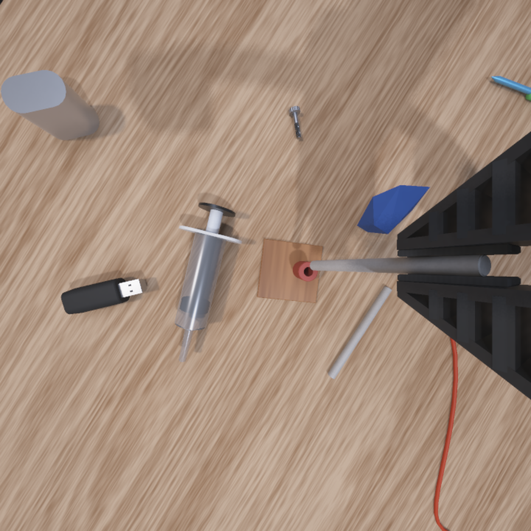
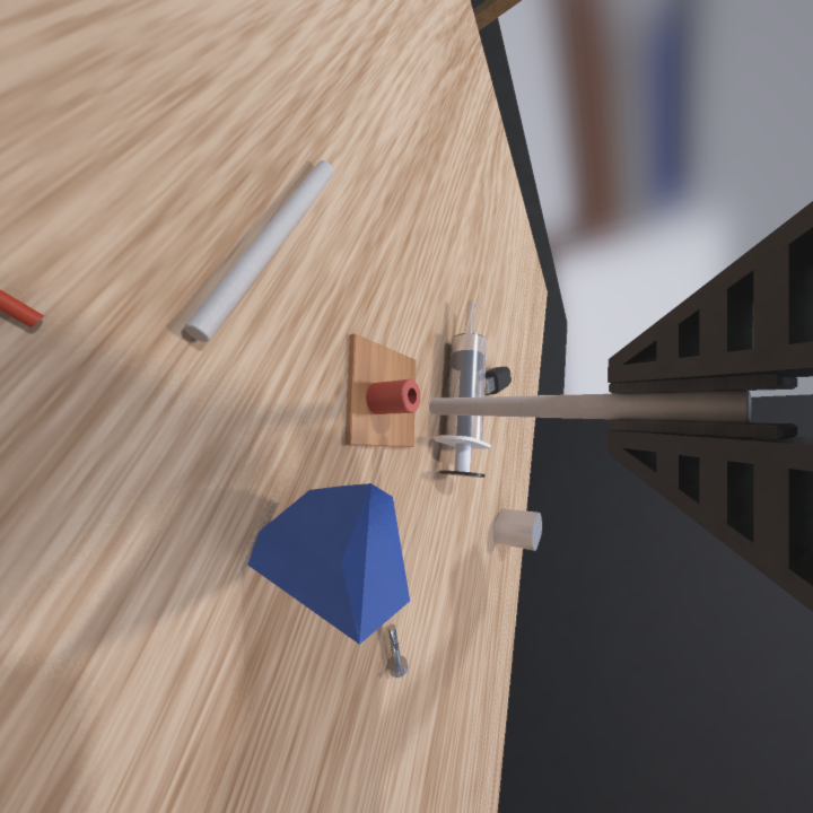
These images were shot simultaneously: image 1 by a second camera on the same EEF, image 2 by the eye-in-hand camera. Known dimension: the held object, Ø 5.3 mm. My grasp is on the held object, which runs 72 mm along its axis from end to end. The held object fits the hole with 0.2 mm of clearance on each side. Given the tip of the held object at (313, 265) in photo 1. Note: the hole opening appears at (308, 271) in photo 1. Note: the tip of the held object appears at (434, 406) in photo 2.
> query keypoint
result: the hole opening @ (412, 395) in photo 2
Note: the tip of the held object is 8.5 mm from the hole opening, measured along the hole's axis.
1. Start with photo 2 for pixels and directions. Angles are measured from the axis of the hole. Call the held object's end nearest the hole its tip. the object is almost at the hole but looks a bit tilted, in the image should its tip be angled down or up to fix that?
its tip should be angled down.

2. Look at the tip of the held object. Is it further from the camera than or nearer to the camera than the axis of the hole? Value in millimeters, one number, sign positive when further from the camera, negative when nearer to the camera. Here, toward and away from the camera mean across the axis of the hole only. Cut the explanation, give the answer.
-0.6

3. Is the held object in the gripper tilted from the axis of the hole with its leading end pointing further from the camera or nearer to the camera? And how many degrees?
16° further

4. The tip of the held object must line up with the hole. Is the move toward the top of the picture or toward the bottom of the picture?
up
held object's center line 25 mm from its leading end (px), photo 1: (346, 265)
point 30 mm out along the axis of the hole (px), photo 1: (328, 276)
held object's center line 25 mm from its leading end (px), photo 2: (500, 406)
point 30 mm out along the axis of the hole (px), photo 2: (499, 389)
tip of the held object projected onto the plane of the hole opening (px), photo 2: (412, 407)
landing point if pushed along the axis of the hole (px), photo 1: (309, 264)

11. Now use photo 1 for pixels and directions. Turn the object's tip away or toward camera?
away

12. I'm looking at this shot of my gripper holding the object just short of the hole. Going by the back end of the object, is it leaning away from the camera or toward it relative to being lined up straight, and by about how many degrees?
Away from the camera, 15°
